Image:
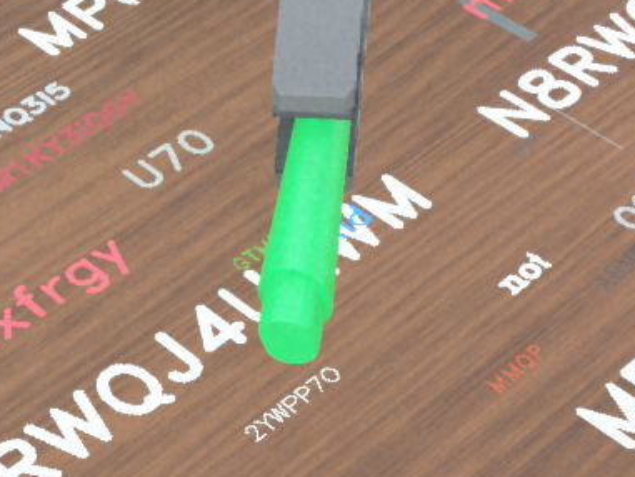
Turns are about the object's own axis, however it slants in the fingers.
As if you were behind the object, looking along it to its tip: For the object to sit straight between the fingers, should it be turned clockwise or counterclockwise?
Counterclockwise
